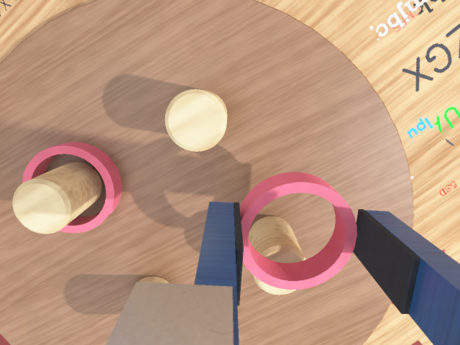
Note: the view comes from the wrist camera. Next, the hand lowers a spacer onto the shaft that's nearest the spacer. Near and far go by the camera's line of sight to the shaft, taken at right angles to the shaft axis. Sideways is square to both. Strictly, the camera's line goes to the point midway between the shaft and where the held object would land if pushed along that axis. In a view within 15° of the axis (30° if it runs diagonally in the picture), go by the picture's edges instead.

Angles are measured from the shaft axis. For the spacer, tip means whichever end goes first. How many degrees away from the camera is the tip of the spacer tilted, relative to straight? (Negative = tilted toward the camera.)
-4°
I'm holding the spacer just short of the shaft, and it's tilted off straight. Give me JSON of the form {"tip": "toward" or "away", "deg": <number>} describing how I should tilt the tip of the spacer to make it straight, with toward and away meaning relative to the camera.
{"tip": "away", "deg": 4}
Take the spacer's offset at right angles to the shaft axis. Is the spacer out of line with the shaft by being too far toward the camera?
Yes
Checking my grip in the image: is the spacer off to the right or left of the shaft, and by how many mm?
Right, 10.6 mm
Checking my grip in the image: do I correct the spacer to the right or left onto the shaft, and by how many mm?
Left, 10.6 mm
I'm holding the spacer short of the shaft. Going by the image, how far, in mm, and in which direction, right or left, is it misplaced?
10.6 mm, right
